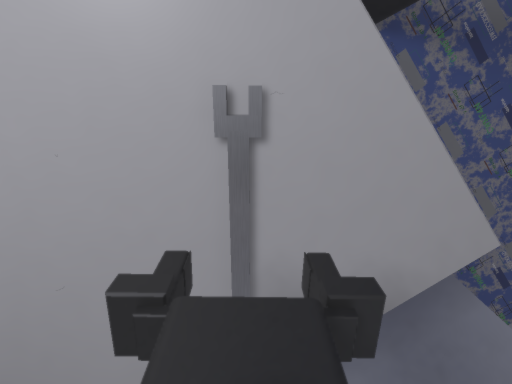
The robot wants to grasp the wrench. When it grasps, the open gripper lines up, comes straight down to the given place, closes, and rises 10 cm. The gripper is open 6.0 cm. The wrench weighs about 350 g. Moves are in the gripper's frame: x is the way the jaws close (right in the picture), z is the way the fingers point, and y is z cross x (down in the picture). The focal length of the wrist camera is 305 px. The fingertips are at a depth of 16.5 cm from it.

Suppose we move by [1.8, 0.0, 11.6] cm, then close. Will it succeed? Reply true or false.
false

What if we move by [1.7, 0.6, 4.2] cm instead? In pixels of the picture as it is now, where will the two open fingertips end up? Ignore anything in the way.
[228, 242] and [316, 244]

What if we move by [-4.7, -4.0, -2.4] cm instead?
[66, 214] and [209, 216]

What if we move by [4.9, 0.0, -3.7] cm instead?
[292, 317] and [430, 318]
